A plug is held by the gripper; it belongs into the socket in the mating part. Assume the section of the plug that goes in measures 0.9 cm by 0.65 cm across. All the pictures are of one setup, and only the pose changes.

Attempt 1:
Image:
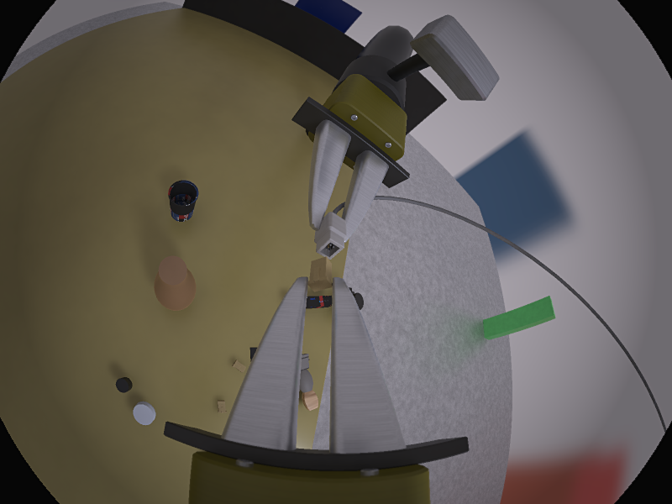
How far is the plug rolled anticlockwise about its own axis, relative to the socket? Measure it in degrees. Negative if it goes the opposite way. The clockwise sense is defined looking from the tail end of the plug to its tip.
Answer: -26
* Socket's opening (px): (329, 250)
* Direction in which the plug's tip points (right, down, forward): [0.01, -0.70, 0.71]
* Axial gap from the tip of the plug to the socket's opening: 6.2 mm

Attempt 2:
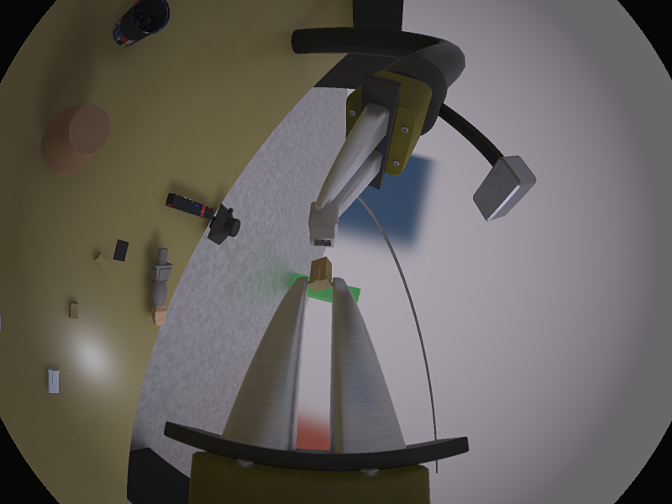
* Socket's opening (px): (322, 242)
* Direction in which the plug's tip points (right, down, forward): [0.01, -0.70, 0.71]
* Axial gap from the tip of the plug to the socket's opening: 9.4 mm

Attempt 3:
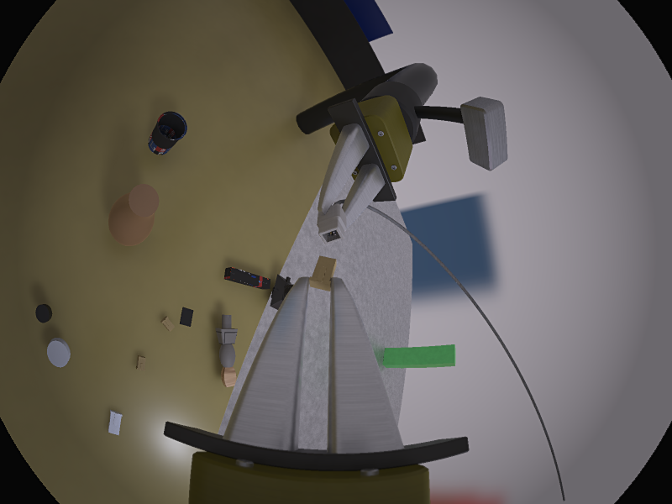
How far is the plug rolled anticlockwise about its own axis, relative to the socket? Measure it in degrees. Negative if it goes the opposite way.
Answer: -26
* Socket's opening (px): (331, 236)
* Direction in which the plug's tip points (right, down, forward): [0.24, -0.77, 0.59]
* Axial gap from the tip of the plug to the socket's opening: 21.0 mm

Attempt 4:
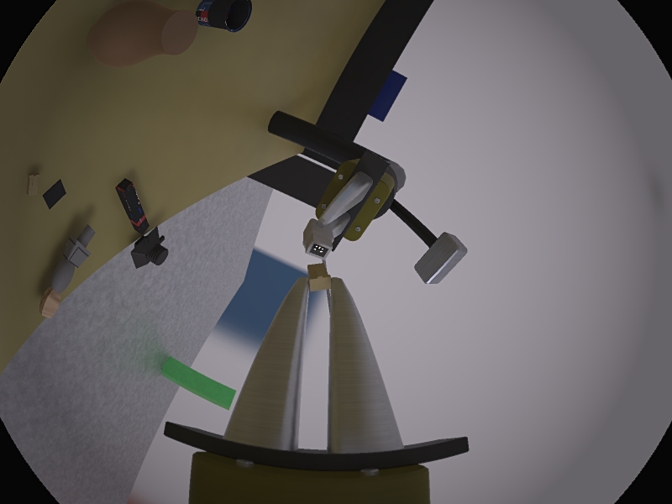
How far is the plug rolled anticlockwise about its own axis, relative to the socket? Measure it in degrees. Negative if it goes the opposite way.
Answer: 29
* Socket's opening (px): (318, 250)
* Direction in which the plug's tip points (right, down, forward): [-0.22, -0.41, 0.89]
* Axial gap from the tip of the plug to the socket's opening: 10.8 mm

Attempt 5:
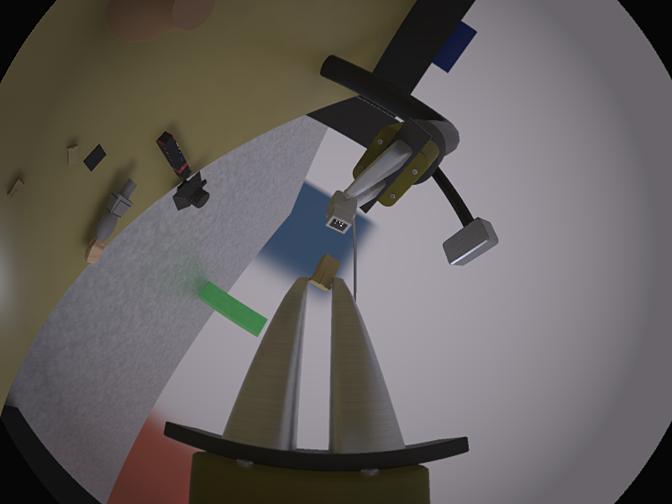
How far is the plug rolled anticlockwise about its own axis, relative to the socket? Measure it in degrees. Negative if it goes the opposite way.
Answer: -4
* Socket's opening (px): (338, 225)
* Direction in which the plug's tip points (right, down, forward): [0.40, -0.82, 0.40]
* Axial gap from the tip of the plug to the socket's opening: 25.2 mm

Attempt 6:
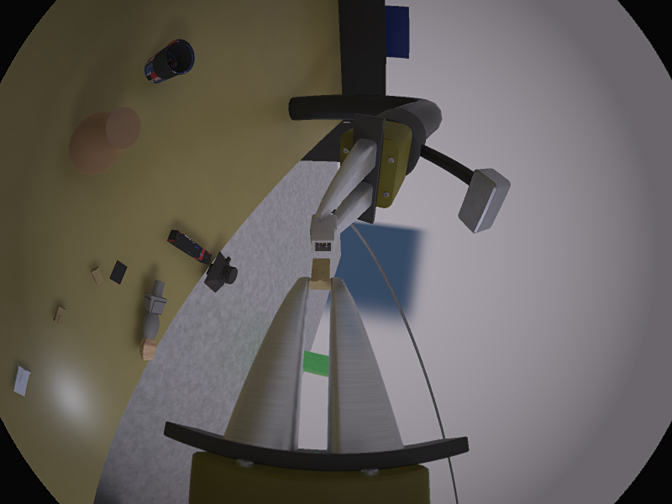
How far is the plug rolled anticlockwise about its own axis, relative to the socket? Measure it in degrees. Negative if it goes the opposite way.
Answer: 0
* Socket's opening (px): (322, 246)
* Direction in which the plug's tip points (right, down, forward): [0.01, -0.70, 0.71]
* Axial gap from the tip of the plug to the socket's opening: 11.8 mm

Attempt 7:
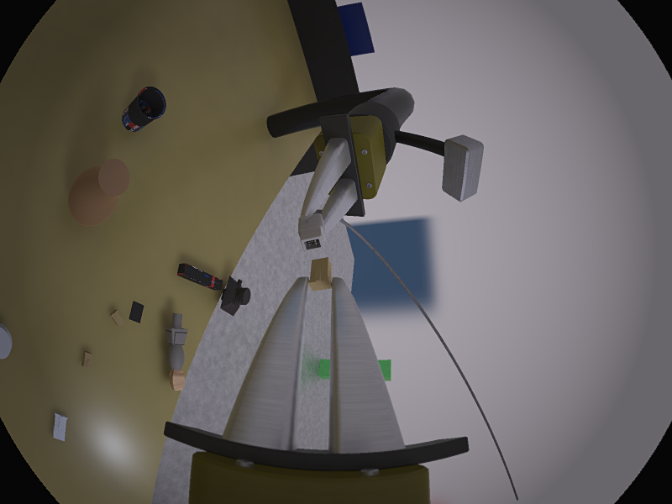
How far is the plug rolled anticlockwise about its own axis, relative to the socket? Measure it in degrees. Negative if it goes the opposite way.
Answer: 5
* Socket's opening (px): (312, 244)
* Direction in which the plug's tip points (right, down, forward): [0.01, -0.70, 0.71]
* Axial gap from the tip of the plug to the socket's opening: 19.3 mm

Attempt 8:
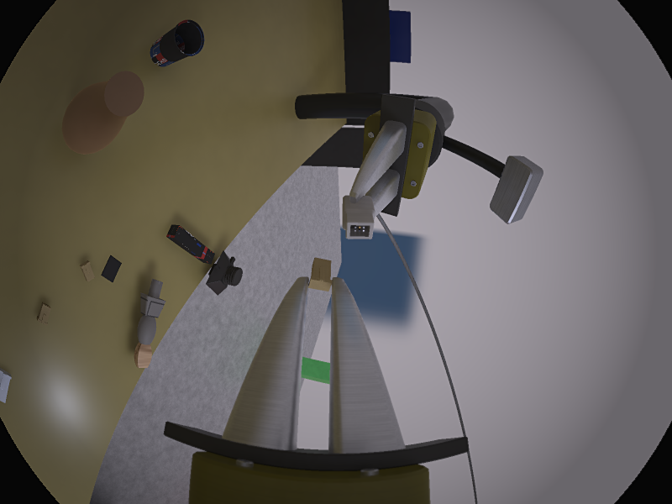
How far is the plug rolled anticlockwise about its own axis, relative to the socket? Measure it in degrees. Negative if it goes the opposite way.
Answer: -15
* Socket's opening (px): (359, 231)
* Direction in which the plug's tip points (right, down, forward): [0.01, -0.68, 0.73]
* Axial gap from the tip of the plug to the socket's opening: 0.2 mm
